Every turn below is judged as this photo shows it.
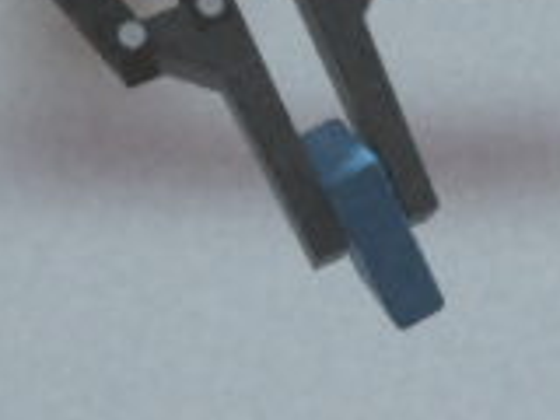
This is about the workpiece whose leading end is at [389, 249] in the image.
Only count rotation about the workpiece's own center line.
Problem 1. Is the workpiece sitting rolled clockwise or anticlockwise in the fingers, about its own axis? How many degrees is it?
Anticlockwise, 6 deg
